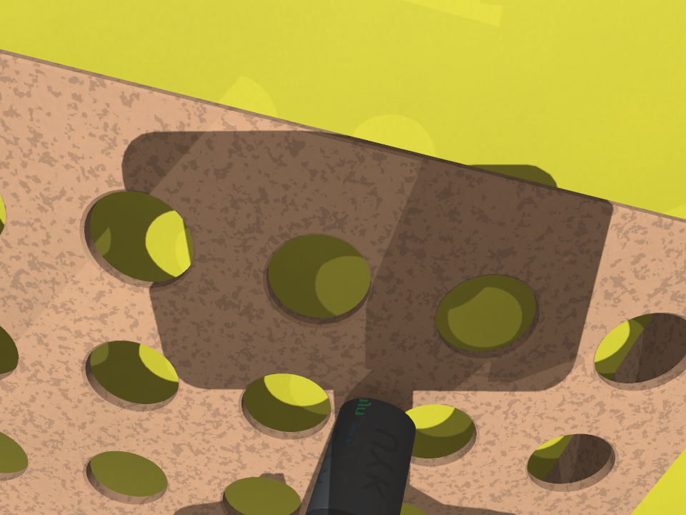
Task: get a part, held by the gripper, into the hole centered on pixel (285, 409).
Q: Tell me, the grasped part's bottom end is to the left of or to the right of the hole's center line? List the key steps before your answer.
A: Tip at (377, 420), hole at (285, 409)
Gap along the axis ≈ 2.3 mm
Pushed straight in, it lands at (377, 411)
Its miss has a component of 91.1 px to the right
Scale that way ≈ 5.36 px/mm
Offset = 91.1 / 5.36 = 17.0 mm
=> Right
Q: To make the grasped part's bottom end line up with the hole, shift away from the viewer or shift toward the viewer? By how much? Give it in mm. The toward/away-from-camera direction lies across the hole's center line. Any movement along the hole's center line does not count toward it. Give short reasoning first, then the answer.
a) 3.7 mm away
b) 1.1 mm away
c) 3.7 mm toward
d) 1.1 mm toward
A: Tip at (377, 420), hole at (285, 409)
Gap along the axis ≈ 2.3 mm
Pushed straight in, it lands at (377, 411)
Its miss has a component of 4.5 px toward the viewer
Scale that way ≈ 3.92 px/mm
Offset = 4.5 / 3.92 = 1.1 mm
=> b
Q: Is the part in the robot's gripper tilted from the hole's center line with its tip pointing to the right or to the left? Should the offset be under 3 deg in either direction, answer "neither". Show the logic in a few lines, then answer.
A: Tip at (377, 420)
10 mm back along its center line: (364, 472)
If it were straight, that would be at (379, 466)
The difference has a component of 14.2 px to the left
At about 6.0 px/mm, that's 14.2 / 6.0 = 2.4 mm
Its rear end leans asin(2.4 / 10) = 14° that way, so its tip points to the right
=> Right
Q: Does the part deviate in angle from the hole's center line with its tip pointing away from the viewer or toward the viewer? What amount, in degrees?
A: 13 deg toward
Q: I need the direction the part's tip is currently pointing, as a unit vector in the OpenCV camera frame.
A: [0.28, -0.64, 0.72]
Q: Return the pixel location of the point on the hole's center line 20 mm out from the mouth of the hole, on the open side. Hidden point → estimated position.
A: (269, 507)
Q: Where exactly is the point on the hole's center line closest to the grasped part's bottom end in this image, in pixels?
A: (284, 419)
